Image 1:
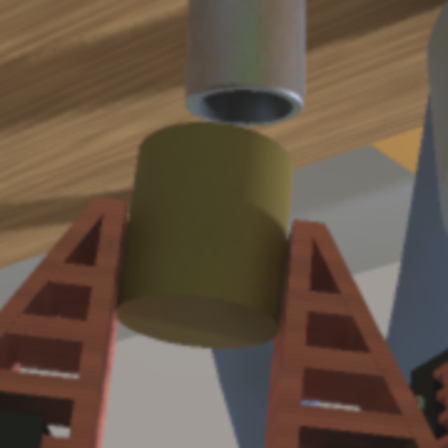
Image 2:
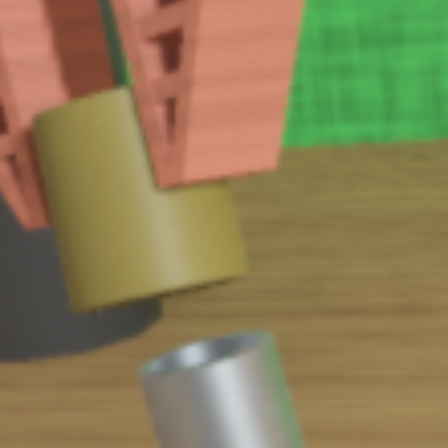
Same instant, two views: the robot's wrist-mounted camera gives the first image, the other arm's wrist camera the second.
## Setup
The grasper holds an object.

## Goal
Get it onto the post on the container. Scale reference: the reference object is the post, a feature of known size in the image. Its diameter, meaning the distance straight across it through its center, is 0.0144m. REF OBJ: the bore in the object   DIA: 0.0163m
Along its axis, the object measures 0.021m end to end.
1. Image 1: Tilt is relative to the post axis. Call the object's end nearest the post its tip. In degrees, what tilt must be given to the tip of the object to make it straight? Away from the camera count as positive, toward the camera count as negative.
-10°
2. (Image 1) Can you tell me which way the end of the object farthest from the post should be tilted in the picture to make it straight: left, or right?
Right
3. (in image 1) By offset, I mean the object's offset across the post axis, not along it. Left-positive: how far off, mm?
3.3 mm
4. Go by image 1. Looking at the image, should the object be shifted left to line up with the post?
No
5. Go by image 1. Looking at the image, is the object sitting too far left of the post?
Yes
